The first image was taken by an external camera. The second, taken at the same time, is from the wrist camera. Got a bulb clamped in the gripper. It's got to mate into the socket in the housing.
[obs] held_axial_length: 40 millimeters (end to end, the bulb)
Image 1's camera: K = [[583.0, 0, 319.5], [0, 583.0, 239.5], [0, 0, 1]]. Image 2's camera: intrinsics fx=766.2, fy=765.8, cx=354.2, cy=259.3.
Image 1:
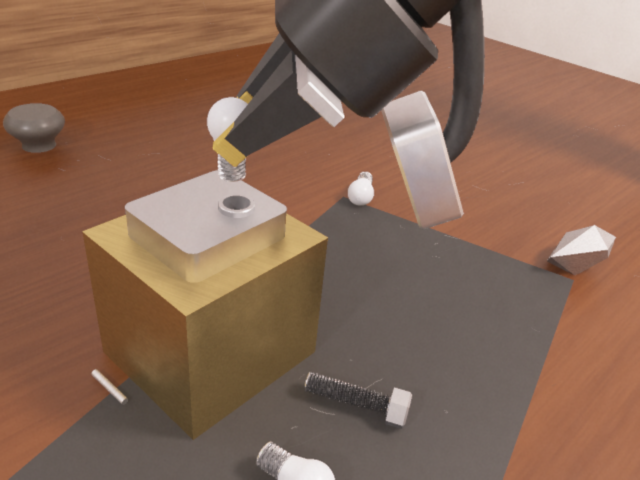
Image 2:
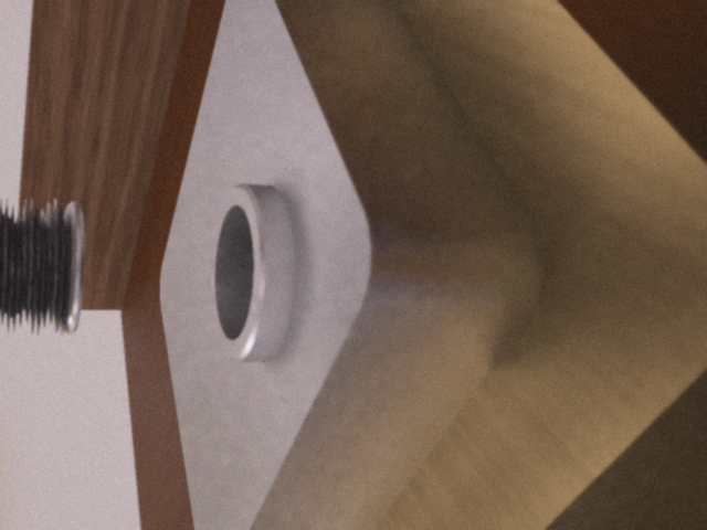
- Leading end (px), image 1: [231, 175]
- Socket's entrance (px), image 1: [236, 202]
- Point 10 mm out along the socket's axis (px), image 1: [236, 185]
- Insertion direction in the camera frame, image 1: [-0.09, 0.82, 0.56]
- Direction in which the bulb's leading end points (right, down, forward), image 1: [-0.09, 0.82, 0.56]
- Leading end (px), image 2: [77, 268]
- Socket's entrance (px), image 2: [232, 272]
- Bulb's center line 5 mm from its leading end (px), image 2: [23, 266]
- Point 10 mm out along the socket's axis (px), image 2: [137, 269]
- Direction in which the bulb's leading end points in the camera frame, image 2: [0.90, 0.04, 0.43]
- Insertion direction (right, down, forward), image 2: [0.90, 0.04, 0.43]
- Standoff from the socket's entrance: 15.5 mm
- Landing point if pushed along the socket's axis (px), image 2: [226, 272]
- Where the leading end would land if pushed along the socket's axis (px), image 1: [231, 202]

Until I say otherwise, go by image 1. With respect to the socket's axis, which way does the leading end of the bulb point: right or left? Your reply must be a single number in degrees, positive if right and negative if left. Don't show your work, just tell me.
0.0

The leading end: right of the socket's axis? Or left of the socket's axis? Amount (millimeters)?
Left, 2.5 mm
